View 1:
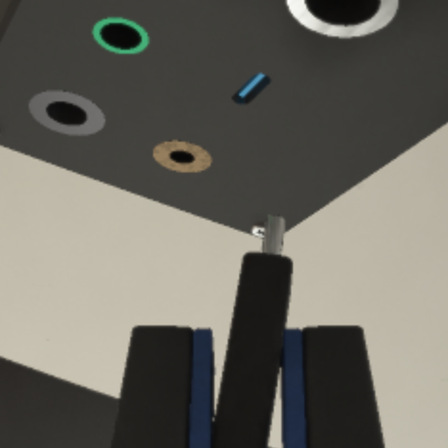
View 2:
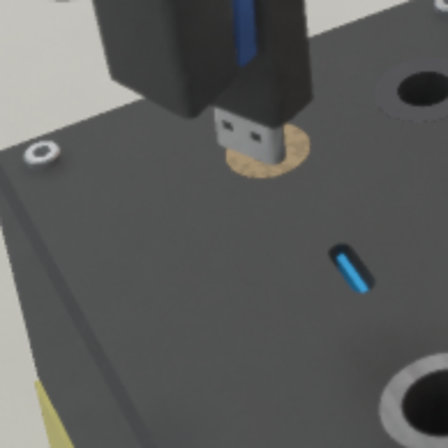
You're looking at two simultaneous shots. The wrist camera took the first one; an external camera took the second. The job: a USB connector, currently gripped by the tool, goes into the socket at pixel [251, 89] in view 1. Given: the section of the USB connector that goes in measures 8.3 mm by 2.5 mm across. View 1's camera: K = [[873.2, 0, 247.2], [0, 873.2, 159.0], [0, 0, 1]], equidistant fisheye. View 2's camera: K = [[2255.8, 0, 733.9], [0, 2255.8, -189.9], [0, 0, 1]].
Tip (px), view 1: (275, 228)
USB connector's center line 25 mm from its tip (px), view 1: (247, 402)
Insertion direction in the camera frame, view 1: [0.11, -0.85, 0.51]
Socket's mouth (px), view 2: (351, 267)
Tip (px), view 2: (252, 149)
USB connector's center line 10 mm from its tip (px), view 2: (244, 72)
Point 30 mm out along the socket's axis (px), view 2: (321, 49)
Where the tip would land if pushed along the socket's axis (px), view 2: (273, 279)
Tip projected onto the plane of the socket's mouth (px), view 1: (287, 118)

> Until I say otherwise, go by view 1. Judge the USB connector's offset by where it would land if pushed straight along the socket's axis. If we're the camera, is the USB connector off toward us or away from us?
away from us

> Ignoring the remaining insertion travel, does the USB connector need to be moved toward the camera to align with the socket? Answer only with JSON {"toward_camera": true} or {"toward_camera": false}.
{"toward_camera": true}

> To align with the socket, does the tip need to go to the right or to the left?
Left

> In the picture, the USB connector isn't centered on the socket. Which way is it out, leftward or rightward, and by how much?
Rightward, 5.7 mm

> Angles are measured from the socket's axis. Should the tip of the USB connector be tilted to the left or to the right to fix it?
The tip should be tilted to the left.

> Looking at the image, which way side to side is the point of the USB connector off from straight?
Right

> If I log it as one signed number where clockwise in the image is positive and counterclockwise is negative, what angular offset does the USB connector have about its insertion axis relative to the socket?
-29°

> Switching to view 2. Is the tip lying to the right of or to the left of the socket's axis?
Left
